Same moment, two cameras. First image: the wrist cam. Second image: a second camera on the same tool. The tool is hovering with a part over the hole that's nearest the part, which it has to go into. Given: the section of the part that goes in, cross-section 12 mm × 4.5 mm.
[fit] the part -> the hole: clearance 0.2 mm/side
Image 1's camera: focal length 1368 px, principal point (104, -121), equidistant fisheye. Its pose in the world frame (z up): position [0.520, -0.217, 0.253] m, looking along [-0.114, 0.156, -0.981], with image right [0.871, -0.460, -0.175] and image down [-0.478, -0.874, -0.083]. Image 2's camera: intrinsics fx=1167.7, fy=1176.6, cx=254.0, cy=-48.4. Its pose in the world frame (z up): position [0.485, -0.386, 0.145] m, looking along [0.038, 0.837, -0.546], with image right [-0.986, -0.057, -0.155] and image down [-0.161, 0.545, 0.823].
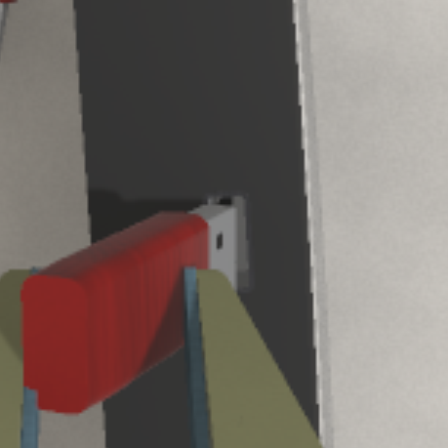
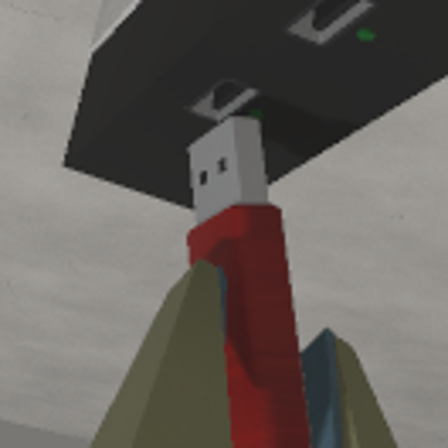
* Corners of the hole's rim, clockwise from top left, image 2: (189, 110), (226, 79), (258, 91), (219, 121)
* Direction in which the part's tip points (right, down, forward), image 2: [-0.12, -0.88, 0.46]
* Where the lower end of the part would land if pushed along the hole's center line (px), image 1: (223, 244)
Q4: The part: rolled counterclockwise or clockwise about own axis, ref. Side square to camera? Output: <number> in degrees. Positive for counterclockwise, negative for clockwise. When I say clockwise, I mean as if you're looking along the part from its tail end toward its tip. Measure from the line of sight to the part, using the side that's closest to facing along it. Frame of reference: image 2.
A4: -32
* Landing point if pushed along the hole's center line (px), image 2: (228, 102)
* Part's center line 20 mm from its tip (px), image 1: (155, 288)
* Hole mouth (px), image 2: (223, 101)
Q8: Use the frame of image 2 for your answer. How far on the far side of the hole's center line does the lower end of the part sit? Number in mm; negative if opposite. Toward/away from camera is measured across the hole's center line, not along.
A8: +0.2
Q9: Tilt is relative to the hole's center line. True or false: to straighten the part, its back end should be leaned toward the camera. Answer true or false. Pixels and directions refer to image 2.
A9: true
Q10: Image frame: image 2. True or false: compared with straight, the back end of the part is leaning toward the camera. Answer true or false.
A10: false
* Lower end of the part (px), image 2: (222, 132)
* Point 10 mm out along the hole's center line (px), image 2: (210, 168)
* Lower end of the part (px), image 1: (220, 250)
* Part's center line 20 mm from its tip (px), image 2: (239, 281)
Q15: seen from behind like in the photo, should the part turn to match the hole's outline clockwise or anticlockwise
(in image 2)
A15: anticlockwise
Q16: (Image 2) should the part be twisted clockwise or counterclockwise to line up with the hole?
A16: counterclockwise
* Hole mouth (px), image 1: (228, 243)
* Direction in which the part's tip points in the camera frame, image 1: [0.45, 0.02, 0.89]
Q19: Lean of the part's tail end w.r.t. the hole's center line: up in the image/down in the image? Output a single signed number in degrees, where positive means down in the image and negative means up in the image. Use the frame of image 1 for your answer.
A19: +3
